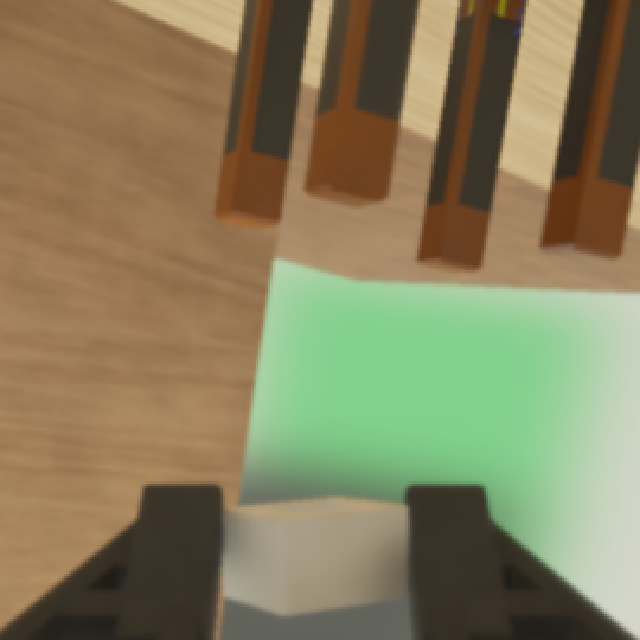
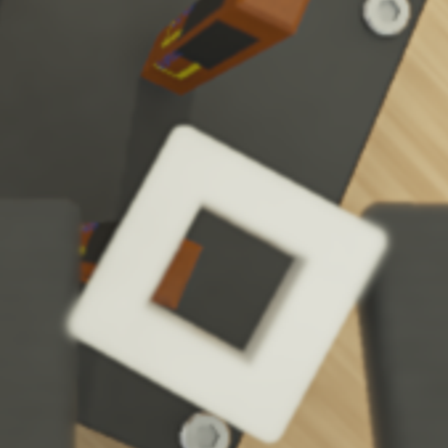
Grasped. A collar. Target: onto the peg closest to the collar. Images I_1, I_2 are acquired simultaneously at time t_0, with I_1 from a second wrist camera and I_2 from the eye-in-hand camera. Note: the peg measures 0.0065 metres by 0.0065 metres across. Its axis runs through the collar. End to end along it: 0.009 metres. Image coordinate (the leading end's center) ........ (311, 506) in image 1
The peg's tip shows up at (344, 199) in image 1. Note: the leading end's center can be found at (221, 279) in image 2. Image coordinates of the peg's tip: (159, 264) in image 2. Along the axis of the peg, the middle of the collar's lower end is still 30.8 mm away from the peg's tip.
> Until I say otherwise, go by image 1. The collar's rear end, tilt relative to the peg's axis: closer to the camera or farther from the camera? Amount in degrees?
0°

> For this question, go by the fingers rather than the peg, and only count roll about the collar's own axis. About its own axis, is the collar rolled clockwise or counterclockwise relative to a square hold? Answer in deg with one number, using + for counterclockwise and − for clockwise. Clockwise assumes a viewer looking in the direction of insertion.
-28

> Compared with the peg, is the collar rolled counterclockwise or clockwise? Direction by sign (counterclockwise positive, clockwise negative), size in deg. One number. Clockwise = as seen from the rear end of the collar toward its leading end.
-5

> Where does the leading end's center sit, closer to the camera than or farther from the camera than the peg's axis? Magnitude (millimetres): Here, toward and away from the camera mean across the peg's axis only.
0.4 mm closer
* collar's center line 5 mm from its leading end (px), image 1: (313, 555)
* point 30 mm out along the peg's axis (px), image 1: (298, 496)
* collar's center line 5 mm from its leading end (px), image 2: (223, 281)
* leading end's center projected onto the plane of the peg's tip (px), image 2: (143, 268)
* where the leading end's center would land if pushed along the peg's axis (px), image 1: (359, 201)
